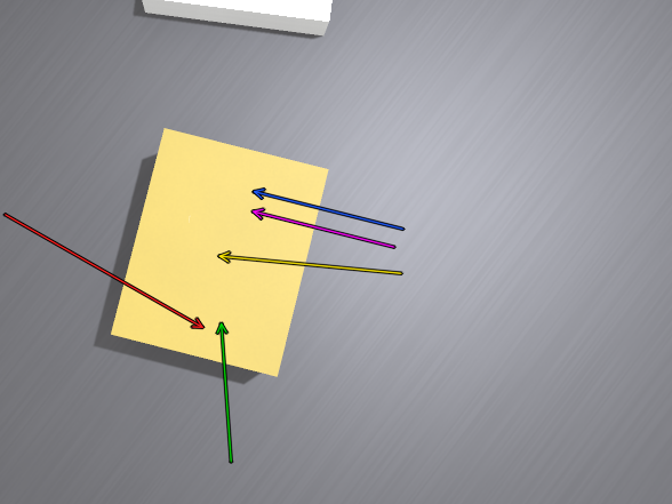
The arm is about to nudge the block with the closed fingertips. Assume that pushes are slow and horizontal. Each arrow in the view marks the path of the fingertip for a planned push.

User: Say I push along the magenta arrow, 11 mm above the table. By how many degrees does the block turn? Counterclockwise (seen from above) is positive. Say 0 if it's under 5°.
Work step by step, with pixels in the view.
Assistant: The push goes from (394, 247) to (253, 211).
In the view, it goes mostly left.
The center of mass is at (220, 254).
The push's line passes above the center of mass.
Pushing left, above the center of mass, turns it counterclockwise.
Answer: 34
